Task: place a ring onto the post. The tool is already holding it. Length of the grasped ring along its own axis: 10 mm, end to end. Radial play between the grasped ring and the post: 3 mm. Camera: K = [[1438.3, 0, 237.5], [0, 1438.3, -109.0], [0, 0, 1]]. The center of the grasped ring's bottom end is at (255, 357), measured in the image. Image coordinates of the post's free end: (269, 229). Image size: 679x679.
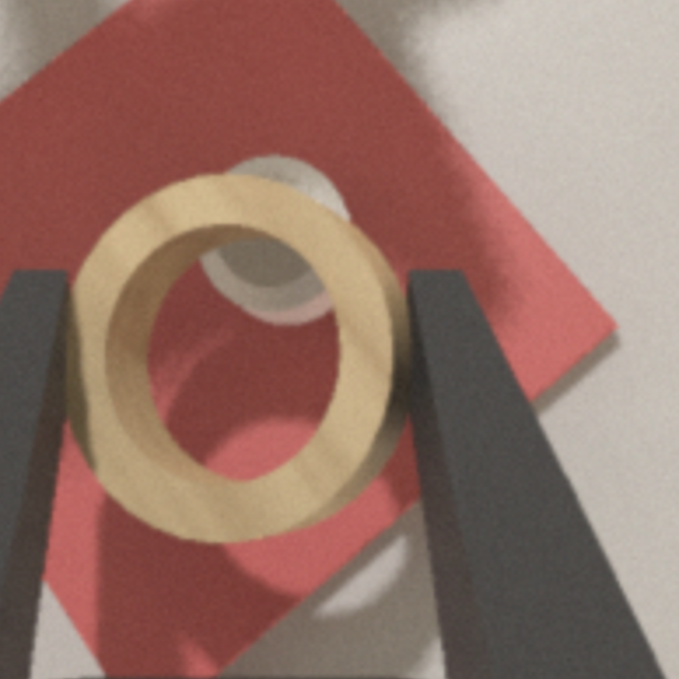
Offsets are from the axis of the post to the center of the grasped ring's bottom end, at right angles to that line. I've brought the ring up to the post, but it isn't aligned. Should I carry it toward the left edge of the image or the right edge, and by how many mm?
The right edge, 1 mm

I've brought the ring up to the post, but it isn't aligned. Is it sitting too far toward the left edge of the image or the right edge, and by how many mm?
The left edge, 1 mm

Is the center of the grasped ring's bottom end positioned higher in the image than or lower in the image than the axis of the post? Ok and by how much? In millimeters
lower, 12 mm

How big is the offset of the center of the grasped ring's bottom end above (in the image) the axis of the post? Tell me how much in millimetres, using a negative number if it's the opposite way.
-12

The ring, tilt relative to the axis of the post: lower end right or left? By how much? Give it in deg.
right, 10°

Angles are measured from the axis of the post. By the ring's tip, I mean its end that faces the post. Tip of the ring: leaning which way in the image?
Right

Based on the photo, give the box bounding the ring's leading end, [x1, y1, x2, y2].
[104, 192, 416, 535]

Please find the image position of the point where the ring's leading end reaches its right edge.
(416, 353)

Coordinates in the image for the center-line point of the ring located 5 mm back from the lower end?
(238, 353)

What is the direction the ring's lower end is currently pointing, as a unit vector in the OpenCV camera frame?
[0.31, 0.34, 0.89]

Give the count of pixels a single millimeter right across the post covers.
10.6

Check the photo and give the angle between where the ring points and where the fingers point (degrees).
46°

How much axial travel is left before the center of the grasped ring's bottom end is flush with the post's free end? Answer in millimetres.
Can't tell exactly when looking along the axis: probably 0 to 6 mm. A look from the side would settle it.

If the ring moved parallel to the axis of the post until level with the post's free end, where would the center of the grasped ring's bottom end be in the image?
(260, 359)

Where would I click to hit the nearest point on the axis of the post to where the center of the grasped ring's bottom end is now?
(265, 223)

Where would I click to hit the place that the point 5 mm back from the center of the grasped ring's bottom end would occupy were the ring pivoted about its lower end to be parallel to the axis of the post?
(248, 353)
